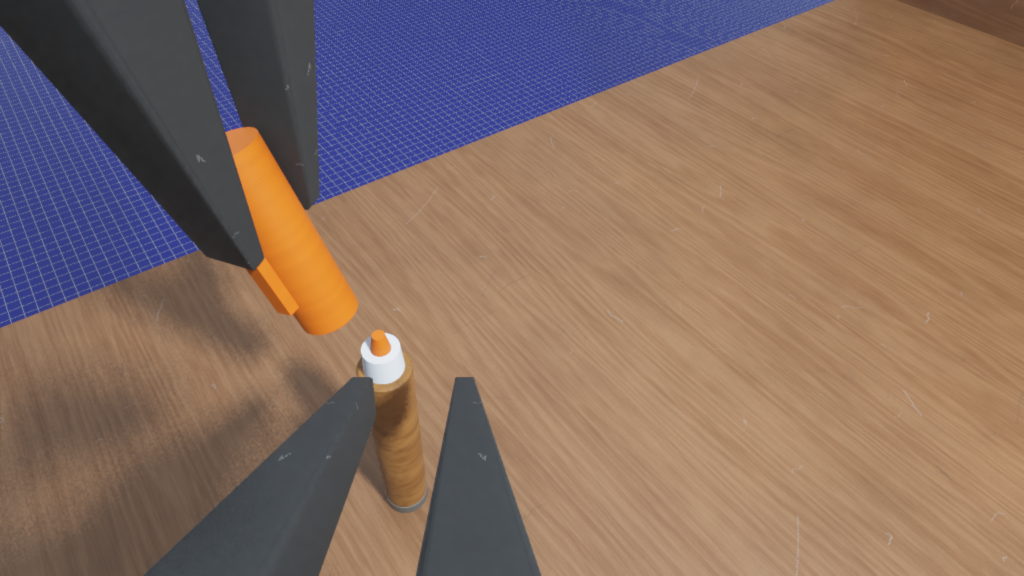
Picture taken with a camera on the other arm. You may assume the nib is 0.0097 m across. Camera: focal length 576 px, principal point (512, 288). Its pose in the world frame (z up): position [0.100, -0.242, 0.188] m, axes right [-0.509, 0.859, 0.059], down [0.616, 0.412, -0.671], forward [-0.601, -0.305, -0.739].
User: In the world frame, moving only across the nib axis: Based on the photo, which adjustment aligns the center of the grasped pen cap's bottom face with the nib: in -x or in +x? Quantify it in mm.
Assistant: 2 mm -x
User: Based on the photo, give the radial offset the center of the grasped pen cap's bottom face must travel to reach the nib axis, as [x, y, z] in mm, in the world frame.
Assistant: [-2.3, 11.2, 0.0]
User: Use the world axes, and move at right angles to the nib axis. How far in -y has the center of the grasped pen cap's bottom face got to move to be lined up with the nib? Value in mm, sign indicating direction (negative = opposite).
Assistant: -11
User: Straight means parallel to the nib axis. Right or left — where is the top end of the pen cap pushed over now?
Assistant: It is pushed over to the left.
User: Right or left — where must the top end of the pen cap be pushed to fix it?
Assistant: It must be pushed to the right.
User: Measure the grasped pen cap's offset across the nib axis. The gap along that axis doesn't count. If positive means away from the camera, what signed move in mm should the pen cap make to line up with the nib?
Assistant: -7 mm
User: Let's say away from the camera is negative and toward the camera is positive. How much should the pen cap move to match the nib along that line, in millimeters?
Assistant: +7 mm
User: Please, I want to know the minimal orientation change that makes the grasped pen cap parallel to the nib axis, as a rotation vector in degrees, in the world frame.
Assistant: [-18, -4, 0]
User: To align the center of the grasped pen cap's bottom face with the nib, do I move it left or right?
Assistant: right
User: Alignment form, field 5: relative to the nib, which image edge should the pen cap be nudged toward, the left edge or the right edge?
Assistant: Right edge
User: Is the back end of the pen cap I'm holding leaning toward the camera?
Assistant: No.
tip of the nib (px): (378, 335)
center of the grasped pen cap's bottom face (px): (330, 314)
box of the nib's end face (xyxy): [371, 329, 385, 340]
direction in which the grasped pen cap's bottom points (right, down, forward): [0.24, 0.72, 0.65]
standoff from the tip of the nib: 2 mm
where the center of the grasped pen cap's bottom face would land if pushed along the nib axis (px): (332, 320)
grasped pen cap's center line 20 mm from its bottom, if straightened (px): (312, 248)
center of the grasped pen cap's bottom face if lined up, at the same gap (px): (377, 329)
